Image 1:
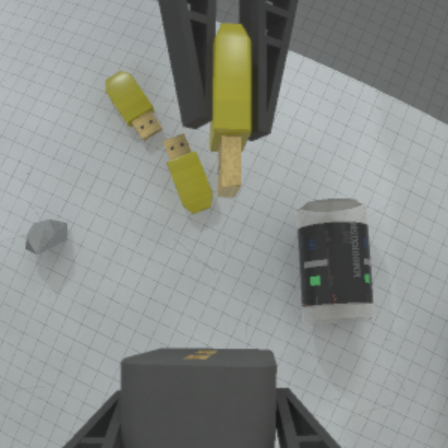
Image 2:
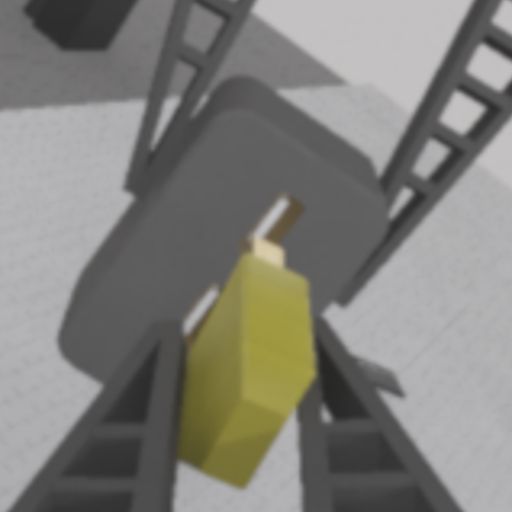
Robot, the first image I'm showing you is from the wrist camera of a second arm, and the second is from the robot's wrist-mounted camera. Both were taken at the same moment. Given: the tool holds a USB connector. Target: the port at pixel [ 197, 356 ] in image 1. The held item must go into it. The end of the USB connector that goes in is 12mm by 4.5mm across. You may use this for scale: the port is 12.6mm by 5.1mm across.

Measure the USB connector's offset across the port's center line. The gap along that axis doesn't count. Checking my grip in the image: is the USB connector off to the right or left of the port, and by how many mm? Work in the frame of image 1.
Right, 6.7 mm
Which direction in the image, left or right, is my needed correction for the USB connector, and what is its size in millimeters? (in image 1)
Left, 6.7 mm
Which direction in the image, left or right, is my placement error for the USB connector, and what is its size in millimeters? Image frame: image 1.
Right, 6.7 mm
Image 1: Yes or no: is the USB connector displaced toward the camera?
Yes
